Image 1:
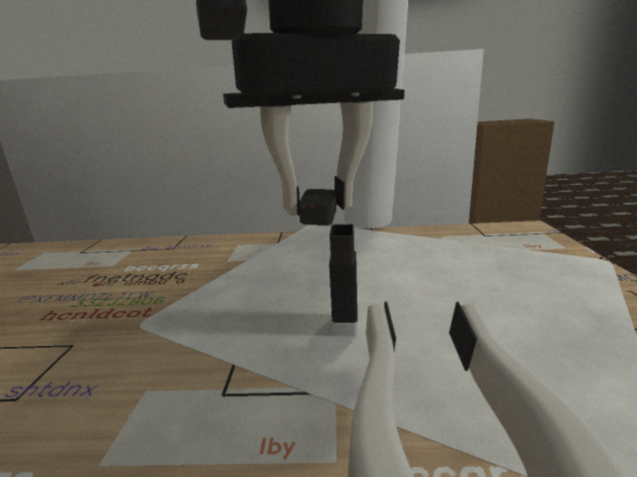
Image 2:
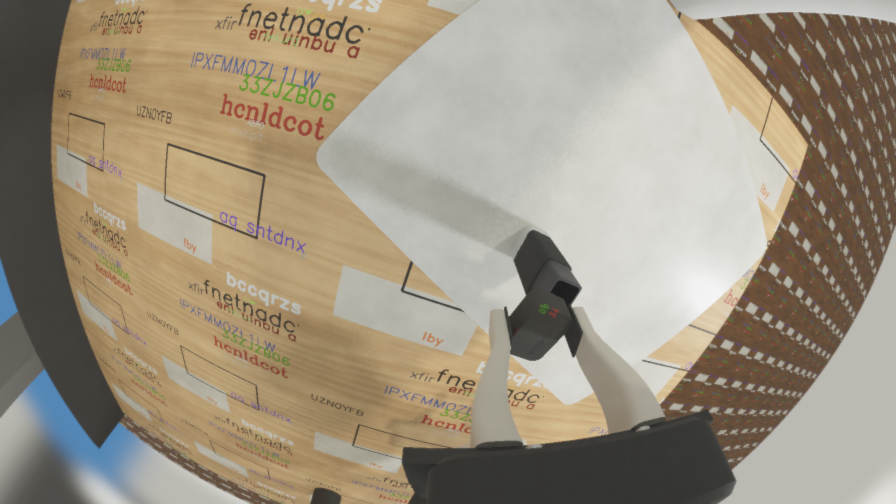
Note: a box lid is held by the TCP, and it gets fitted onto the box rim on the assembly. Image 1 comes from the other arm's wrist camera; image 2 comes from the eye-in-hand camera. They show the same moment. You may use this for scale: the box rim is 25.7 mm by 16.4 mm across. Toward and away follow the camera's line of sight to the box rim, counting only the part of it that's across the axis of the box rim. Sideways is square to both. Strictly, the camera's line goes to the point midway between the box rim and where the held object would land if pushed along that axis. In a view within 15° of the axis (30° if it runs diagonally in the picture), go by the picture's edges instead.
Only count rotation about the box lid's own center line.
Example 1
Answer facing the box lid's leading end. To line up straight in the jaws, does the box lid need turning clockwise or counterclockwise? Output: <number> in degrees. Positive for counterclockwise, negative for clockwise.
-27.7
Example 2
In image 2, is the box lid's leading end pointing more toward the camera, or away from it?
Away
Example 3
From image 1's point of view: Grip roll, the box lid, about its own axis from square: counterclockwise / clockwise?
Clockwise
